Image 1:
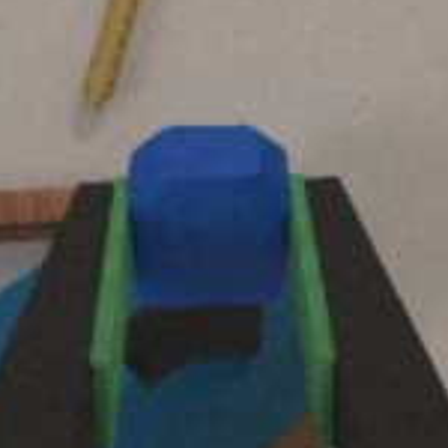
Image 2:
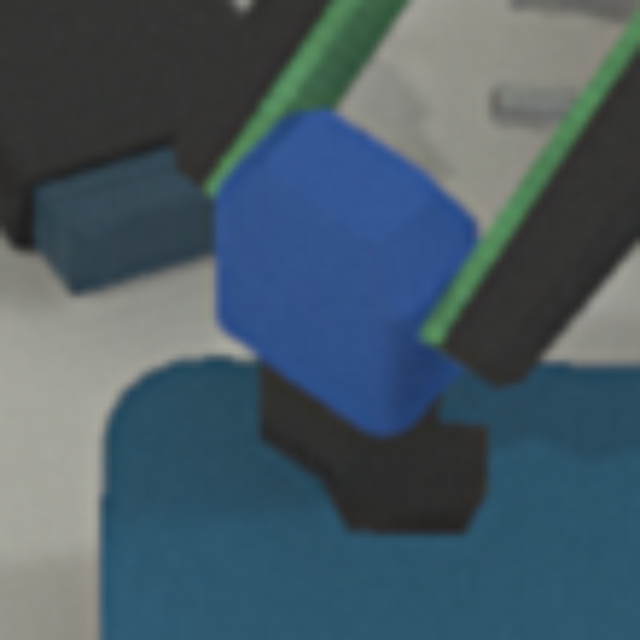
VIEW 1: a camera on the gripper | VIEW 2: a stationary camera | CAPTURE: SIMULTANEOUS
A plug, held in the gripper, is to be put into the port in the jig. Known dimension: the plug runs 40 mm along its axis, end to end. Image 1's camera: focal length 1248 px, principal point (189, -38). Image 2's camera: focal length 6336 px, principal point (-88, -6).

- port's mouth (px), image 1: (163, 334)
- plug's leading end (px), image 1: (212, 326)
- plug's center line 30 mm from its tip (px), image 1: (209, 198)
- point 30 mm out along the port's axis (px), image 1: (154, 208)
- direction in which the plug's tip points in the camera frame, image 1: [0.02, 0.74, 0.67]
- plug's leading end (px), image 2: (338, 428)
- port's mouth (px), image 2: (406, 478)
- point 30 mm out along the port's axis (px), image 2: (417, 289)
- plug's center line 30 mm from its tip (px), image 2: (346, 238)
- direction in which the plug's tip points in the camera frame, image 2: [0.03, 0.58, 0.81]
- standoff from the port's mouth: 1.3 mm
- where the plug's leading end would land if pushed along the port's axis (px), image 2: (338, 436)
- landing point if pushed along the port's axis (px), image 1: (212, 331)
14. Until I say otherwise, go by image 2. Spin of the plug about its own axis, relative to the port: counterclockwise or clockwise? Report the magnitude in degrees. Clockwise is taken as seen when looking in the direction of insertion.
clockwise, 38 deg
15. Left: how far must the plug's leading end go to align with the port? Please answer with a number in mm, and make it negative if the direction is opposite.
-6.0
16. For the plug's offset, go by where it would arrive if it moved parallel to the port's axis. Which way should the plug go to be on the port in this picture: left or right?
right
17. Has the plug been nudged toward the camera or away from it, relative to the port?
Away from it
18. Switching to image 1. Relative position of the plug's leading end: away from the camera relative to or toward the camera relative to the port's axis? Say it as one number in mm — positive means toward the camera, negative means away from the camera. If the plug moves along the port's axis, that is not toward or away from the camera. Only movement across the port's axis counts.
-0.2
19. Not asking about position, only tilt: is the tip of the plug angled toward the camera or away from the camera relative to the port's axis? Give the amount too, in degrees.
0 deg
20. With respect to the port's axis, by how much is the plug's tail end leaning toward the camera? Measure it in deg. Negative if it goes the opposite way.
0
